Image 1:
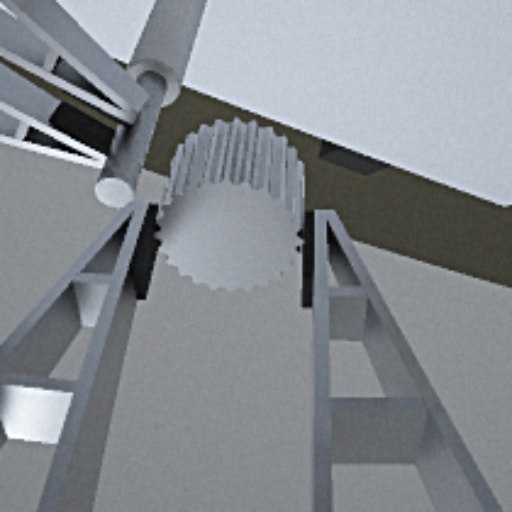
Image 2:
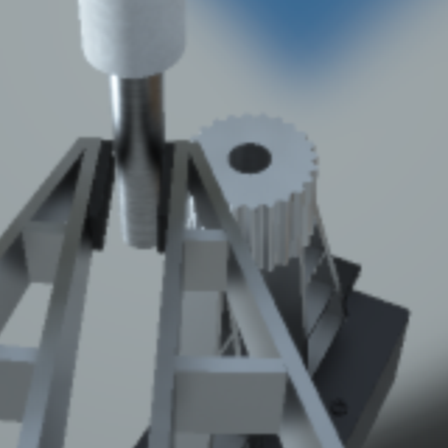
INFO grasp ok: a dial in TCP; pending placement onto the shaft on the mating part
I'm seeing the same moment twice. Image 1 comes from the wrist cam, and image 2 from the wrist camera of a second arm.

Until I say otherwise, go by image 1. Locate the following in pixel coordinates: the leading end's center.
(237, 175)
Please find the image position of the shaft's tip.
(114, 193)
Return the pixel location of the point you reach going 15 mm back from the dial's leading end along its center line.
(230, 225)
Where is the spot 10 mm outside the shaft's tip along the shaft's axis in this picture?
(102, 226)
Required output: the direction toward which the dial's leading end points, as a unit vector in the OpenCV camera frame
[0.01, -0.48, 0.88]
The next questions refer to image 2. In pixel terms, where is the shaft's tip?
(144, 231)
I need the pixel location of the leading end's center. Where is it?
(249, 158)
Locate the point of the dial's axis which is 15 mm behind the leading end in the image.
(250, 211)
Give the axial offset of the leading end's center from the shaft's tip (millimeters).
0.9 mm
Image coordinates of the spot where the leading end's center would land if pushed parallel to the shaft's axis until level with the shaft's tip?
(250, 154)
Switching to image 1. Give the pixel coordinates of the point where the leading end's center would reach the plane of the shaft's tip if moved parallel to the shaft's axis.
(238, 172)
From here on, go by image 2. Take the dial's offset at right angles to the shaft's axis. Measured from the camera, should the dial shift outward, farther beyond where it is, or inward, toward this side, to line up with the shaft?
Inward
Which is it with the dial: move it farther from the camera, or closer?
Move it closer to the camera, 18.6 mm.
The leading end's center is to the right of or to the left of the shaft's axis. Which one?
Right
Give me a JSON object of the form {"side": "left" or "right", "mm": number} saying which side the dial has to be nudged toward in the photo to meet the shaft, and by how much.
{"side": "left", "mm": 18.6}
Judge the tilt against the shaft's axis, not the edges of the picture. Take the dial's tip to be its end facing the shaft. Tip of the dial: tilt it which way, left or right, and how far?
3° to the right
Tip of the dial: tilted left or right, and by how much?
Left by 3°
